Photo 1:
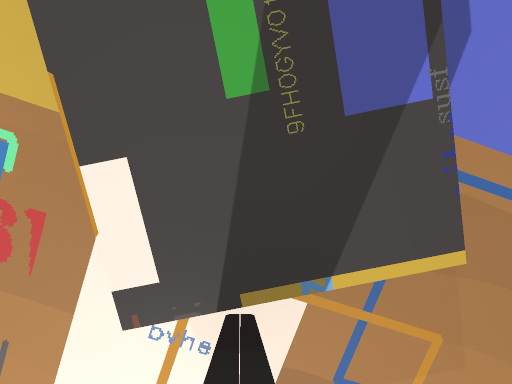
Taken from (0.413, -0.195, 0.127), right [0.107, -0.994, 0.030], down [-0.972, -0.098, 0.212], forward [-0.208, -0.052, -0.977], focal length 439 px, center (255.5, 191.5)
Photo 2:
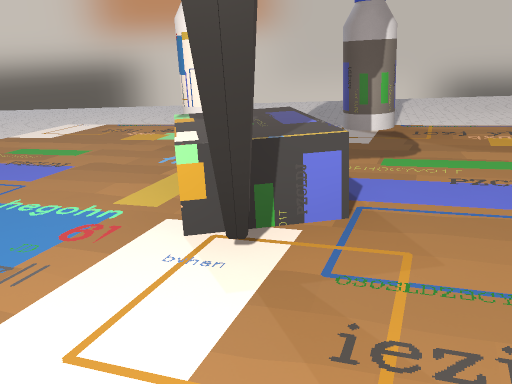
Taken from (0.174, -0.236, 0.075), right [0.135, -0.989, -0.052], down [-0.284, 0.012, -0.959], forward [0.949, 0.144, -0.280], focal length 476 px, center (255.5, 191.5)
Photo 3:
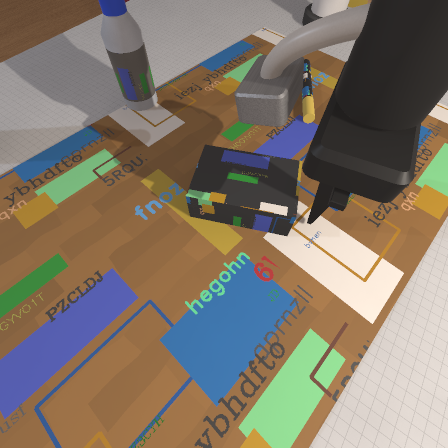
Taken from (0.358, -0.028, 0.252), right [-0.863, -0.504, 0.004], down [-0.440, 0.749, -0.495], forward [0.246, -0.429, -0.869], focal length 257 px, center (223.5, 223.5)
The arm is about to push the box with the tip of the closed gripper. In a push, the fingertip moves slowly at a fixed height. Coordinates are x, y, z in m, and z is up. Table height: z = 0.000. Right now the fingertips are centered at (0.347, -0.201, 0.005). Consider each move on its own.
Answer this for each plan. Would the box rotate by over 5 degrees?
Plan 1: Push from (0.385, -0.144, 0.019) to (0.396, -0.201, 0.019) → Yes.
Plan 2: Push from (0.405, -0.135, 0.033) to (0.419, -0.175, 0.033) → No.
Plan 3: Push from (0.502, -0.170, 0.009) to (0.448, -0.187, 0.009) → No.
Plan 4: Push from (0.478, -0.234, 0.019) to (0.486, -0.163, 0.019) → Yes.
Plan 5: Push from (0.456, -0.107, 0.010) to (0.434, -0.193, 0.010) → Yes.
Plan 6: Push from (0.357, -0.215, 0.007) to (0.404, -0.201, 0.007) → No.
